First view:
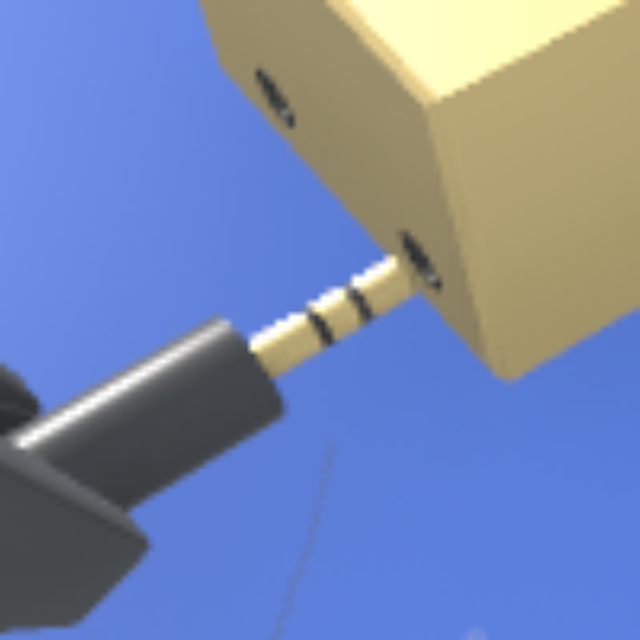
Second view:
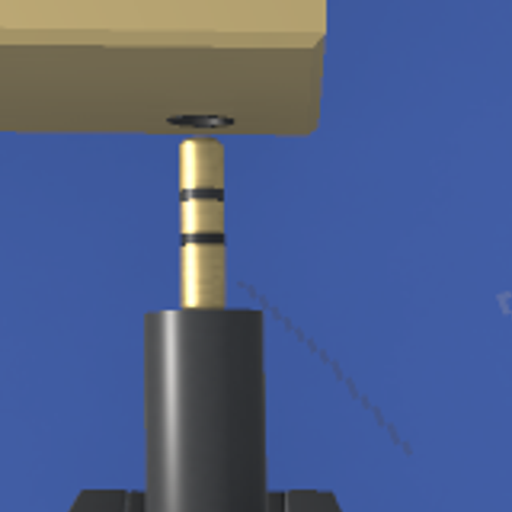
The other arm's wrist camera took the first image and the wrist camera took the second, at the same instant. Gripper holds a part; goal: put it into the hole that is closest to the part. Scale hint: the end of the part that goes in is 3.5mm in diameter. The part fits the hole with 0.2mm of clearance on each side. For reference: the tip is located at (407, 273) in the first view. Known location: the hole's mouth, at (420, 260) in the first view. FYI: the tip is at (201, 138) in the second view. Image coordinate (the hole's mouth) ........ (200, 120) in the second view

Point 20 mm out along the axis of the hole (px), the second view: (196, 372)
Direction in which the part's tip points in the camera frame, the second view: [-0.03, -0.99, 0.14]
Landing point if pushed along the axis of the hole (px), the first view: (422, 265)
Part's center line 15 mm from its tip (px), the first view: (238, 373)
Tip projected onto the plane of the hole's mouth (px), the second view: (201, 122)
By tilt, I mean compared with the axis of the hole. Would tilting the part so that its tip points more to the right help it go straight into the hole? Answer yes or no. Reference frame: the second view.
yes
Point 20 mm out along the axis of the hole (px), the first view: (189, 389)
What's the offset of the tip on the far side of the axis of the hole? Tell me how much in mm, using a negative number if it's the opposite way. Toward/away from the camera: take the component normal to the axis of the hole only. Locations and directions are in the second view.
0.6
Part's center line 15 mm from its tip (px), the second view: (203, 326)
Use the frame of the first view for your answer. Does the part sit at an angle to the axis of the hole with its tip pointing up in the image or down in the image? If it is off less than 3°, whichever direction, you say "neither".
neither
